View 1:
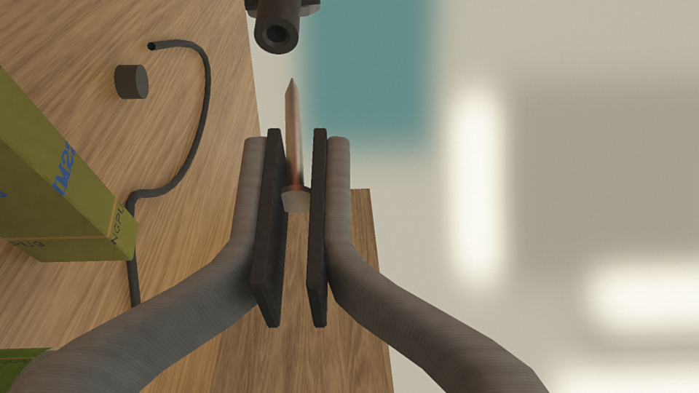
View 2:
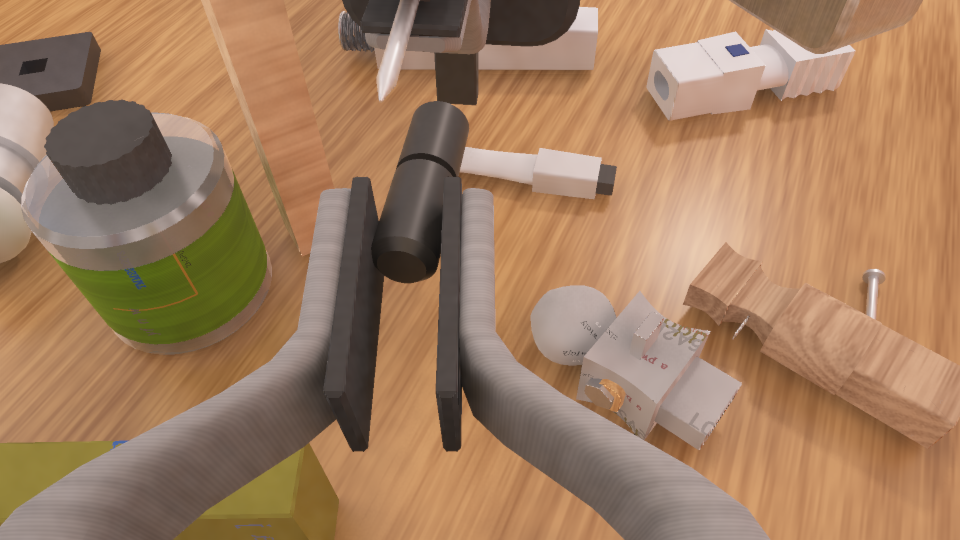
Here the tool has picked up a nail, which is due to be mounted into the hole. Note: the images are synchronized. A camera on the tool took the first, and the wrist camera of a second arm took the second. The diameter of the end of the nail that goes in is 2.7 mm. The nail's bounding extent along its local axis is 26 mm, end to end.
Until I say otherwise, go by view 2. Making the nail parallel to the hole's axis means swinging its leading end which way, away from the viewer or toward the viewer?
Toward

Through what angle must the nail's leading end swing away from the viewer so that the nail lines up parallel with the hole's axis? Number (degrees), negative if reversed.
-3.2

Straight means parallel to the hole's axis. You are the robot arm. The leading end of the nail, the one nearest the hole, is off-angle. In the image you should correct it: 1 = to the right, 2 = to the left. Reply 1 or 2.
2

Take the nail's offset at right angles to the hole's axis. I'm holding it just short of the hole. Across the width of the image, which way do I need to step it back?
To the right.

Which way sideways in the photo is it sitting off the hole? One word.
left
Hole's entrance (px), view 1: (276, 36)
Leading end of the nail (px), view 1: (292, 78)
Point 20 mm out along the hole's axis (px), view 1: (266, 123)
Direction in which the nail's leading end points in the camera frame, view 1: [-0.09, -0.83, 0.56]
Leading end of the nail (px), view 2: (380, 101)
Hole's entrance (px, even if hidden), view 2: (440, 125)
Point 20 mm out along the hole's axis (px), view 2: (464, 40)
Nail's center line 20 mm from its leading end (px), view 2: (407, 10)
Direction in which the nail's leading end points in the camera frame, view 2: [-0.11, 0.81, -0.58]
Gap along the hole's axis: 1.3 mm
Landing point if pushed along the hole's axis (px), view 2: (378, 107)
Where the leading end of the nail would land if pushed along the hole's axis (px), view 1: (292, 73)

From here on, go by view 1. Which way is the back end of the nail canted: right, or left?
It's canted right.

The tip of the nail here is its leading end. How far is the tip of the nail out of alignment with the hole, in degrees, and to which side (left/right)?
4.2 degrees, left
